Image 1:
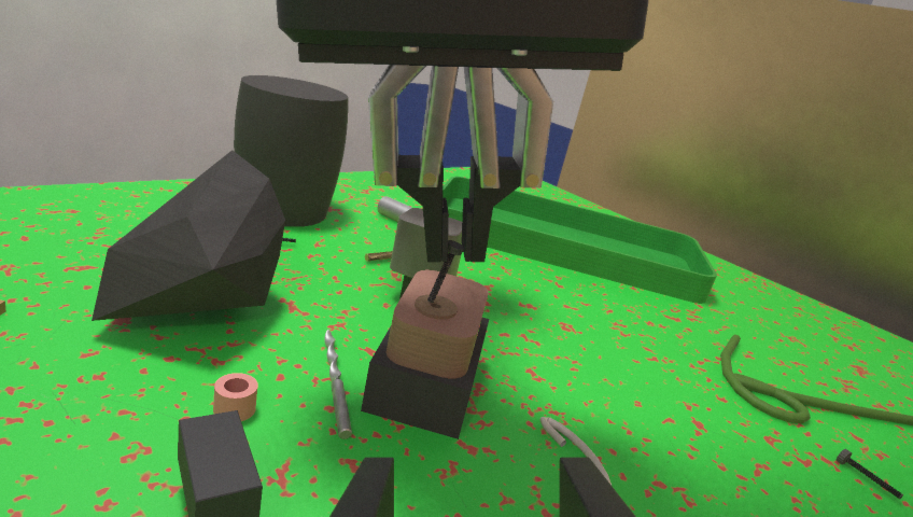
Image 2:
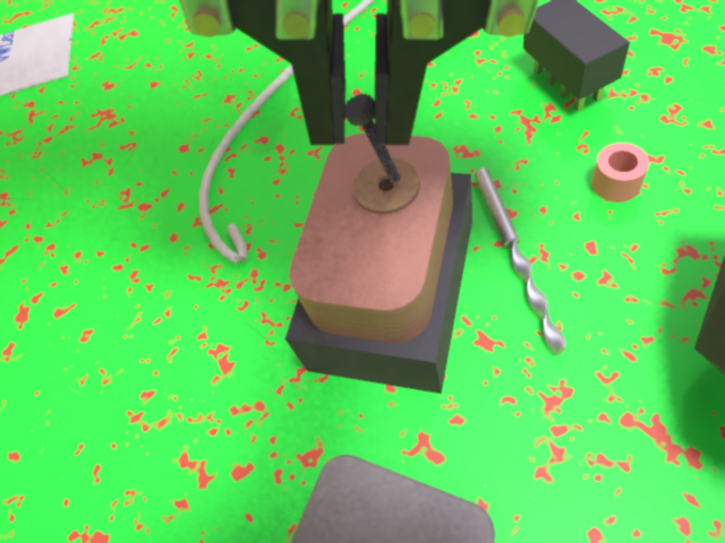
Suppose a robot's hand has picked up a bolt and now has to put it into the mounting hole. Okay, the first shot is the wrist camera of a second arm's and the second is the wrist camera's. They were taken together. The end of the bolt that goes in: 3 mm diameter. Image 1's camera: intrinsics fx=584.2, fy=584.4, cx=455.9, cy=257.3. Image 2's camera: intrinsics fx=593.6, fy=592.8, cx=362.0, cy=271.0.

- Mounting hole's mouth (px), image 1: (436, 305)
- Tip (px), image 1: (430, 301)
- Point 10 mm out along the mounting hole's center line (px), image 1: (441, 283)
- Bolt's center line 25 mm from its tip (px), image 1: (454, 247)
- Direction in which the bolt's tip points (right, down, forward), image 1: [-0.39, 0.85, 0.36]
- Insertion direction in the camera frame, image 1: [-0.21, 0.90, 0.39]
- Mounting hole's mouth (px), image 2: (385, 183)
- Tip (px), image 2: (395, 178)
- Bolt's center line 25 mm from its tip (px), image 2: (360, 110)
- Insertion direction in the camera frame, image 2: [0.18, 0.51, 0.84]
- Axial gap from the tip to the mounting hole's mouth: 1.4 mm
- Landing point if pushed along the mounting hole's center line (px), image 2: (396, 182)
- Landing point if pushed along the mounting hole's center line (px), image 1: (429, 304)

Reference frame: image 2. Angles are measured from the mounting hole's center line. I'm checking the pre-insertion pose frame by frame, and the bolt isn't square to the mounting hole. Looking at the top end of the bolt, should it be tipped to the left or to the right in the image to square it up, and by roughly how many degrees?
To the right, about 11°

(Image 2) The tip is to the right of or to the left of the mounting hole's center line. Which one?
Right

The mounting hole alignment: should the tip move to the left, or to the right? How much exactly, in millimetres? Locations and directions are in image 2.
Left, 2.7 mm

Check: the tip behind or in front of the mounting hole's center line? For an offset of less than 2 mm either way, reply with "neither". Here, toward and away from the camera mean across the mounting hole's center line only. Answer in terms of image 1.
neither

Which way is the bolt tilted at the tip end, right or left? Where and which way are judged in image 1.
Left

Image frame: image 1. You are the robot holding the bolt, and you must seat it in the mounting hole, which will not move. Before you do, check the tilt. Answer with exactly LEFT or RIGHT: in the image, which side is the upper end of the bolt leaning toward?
RIGHT
